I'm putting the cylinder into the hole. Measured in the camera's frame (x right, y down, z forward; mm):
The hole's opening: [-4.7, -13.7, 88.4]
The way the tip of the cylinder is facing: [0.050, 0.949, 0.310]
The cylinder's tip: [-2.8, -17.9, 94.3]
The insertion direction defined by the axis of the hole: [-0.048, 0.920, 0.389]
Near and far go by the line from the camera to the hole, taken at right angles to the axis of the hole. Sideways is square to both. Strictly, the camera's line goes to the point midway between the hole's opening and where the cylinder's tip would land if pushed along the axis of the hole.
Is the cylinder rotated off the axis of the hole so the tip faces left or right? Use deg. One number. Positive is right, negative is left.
5
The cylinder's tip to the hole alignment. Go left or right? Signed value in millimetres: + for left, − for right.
2.0
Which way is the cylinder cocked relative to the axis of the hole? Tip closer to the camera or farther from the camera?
Closer
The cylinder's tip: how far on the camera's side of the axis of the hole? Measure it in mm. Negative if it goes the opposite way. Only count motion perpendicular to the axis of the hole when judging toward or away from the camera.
-7.1
